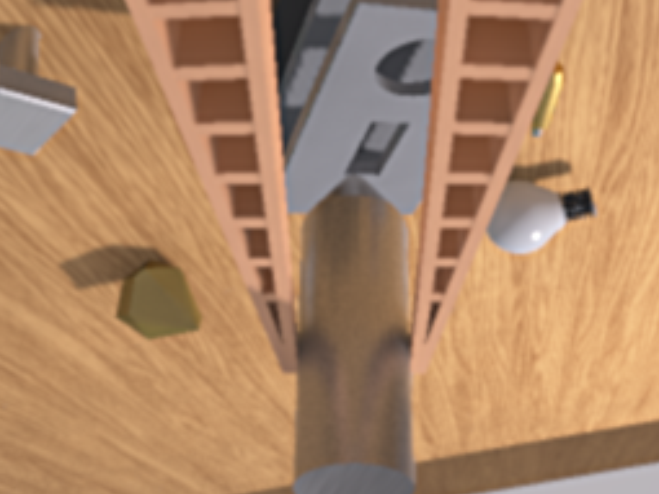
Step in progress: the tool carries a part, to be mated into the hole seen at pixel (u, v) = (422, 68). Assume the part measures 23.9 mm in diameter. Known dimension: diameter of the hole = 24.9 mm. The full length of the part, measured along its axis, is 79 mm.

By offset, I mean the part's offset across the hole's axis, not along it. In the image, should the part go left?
No
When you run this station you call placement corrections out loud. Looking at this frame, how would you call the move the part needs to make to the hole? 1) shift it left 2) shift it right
2
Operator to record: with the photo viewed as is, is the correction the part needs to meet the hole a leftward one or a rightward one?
Rightward
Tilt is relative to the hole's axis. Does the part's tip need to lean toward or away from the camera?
It needs to lean toward the camera.
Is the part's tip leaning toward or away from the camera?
It's leaning away from the camera.
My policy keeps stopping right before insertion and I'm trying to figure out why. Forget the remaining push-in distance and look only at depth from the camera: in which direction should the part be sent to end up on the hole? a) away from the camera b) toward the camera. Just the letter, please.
a
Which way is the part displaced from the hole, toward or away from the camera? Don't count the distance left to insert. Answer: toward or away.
toward
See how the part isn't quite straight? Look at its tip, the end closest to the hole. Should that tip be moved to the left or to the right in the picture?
Left
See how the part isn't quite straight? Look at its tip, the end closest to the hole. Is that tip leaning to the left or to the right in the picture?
Right
